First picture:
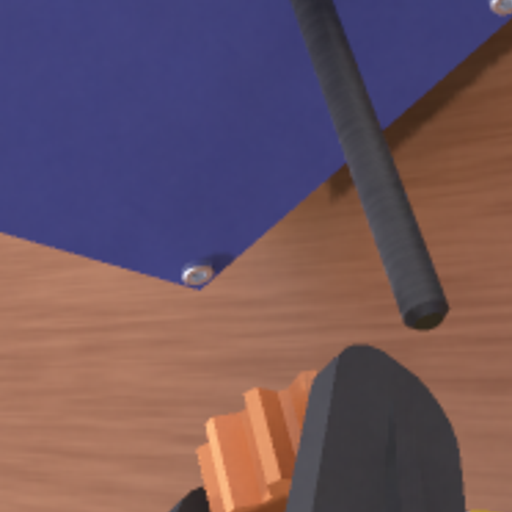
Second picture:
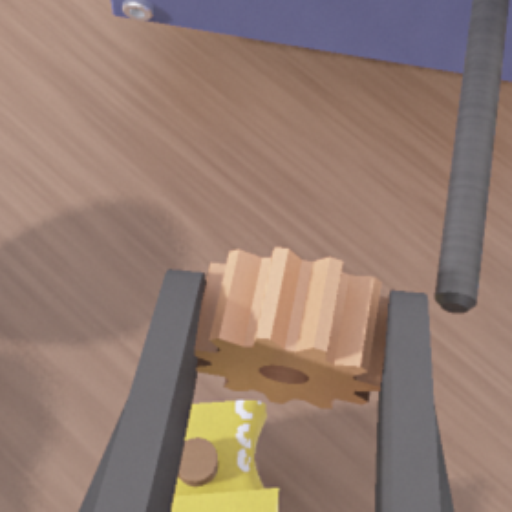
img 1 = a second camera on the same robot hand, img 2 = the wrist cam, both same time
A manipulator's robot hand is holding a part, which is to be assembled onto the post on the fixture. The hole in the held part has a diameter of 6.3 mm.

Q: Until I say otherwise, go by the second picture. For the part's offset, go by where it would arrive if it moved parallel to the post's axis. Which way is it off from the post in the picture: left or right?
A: Left

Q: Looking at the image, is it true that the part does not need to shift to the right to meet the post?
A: No

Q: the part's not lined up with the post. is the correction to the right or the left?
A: to the right

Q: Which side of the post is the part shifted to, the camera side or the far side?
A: The camera side, 4 mm.

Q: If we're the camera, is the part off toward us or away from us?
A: toward us
